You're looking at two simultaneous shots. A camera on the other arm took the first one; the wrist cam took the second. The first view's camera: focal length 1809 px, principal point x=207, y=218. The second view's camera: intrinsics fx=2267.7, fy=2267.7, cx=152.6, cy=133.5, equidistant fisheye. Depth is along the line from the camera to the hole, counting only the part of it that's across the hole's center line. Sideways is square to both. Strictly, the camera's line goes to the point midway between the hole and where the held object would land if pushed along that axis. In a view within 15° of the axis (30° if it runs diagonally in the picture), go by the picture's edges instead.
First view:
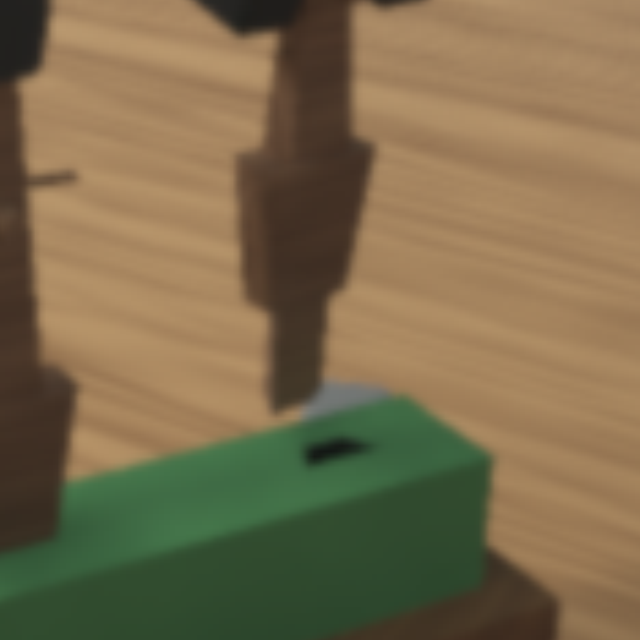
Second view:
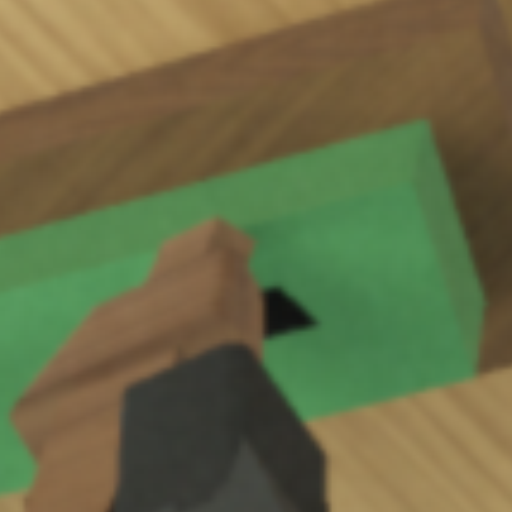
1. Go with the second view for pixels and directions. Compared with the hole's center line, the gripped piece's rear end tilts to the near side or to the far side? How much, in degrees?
0°
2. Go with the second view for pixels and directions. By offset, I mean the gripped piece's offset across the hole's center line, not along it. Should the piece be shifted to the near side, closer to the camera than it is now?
No
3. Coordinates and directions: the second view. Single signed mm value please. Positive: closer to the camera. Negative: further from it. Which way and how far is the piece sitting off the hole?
5.5
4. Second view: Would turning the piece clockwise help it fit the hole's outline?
Yes.
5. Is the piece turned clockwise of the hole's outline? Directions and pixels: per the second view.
No.
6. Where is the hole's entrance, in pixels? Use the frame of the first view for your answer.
x=333, y=449
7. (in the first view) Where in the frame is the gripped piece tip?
x=286, y=404
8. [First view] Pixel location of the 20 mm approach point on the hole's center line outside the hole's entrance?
x=342, y=295
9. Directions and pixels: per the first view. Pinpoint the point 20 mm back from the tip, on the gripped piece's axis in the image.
x=298, y=253
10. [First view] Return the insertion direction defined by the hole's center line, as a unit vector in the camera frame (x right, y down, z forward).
[-0.03, 0.93, 0.37]
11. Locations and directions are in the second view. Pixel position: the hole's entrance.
x=254, y=317
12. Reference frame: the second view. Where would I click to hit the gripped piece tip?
x=203, y=238
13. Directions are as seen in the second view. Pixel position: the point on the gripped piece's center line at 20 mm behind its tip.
x=165, y=331
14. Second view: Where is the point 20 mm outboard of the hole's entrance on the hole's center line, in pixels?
x=216, y=413
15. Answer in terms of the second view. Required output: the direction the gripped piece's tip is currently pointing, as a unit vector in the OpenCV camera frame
[0.16, -0.30, 0.94]
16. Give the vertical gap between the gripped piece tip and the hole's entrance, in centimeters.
0.23 cm
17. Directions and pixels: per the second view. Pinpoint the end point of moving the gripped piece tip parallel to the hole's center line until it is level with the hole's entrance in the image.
x=207, y=229
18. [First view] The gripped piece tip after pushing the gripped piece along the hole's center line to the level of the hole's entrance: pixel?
x=285, y=421
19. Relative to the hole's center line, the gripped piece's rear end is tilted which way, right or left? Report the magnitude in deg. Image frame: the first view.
right, 1°
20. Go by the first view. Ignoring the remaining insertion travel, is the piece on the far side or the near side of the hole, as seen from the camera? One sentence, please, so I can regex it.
It is on the far side.
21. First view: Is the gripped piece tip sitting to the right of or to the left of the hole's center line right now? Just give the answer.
left
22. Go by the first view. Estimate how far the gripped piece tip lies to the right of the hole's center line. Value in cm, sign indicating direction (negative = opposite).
-0.59
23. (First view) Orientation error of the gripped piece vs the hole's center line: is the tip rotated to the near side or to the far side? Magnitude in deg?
0°
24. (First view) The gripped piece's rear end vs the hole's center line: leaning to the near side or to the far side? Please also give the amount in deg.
0°
